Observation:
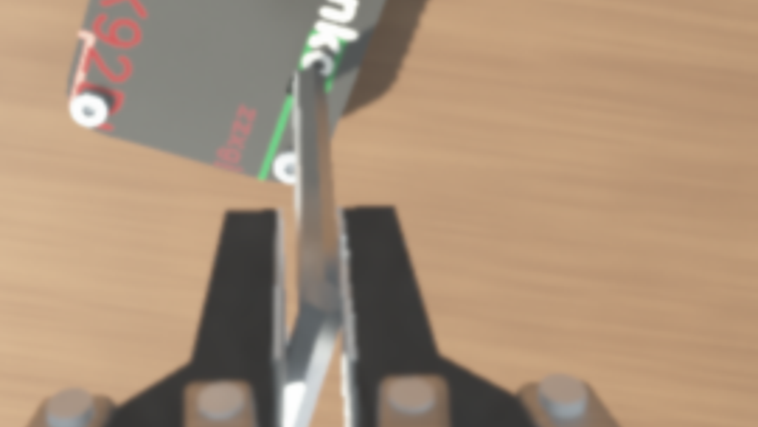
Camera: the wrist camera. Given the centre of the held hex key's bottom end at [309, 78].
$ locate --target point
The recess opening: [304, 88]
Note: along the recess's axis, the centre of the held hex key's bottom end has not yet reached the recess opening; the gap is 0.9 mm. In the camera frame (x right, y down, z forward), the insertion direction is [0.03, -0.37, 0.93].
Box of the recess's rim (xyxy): [286, 73, 322, 104]

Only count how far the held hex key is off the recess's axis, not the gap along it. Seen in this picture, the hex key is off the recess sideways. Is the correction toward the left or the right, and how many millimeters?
Toward the left, 0.8 mm

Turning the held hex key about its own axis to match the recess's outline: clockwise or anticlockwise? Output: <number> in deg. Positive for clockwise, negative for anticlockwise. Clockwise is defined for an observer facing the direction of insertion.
4

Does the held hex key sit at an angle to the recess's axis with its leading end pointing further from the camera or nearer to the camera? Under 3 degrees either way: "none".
none

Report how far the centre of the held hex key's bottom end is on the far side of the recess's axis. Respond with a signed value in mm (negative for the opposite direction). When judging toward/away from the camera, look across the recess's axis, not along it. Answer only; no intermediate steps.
-2.7
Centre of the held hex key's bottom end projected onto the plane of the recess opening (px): [309, 76]
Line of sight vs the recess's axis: 29 degrees
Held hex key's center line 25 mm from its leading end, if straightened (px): [306, 153]

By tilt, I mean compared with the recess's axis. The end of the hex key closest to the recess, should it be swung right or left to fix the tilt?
It should be swung right.

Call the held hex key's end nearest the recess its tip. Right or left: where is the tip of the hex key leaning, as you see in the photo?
left
